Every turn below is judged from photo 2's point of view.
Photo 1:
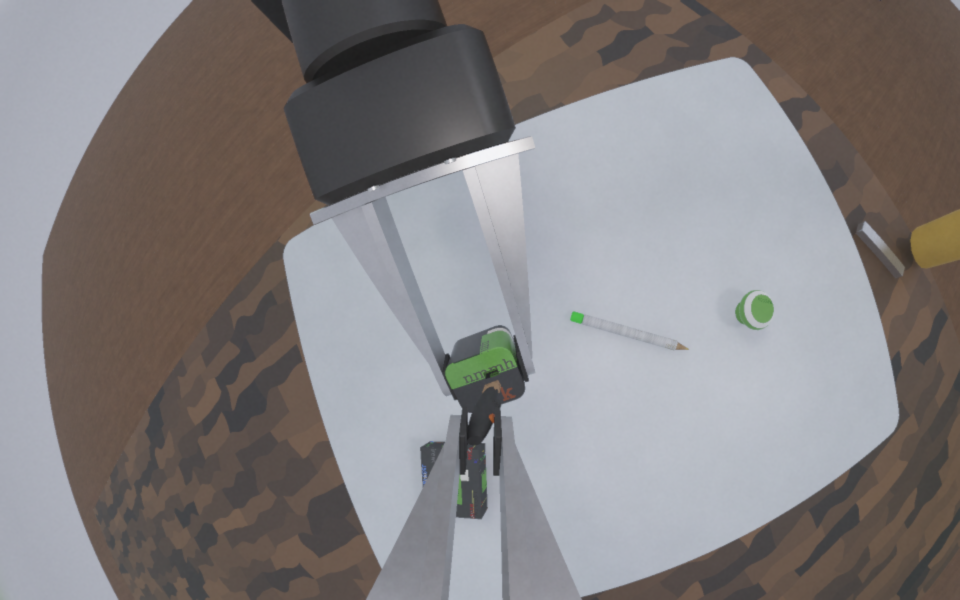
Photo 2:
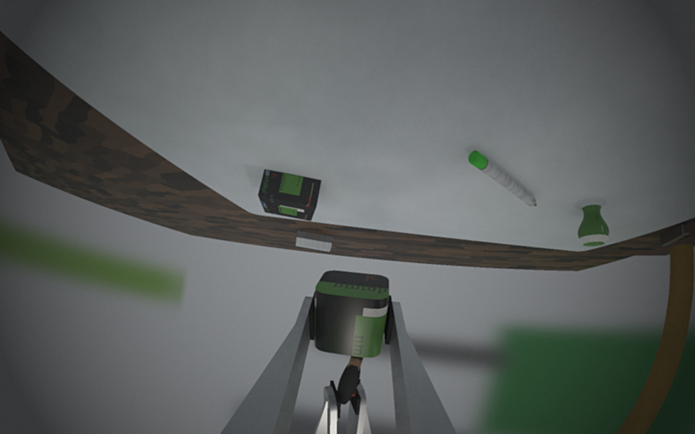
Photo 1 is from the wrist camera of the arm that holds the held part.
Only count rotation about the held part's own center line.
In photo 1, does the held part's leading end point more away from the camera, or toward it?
away
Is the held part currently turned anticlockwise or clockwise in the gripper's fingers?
clockwise
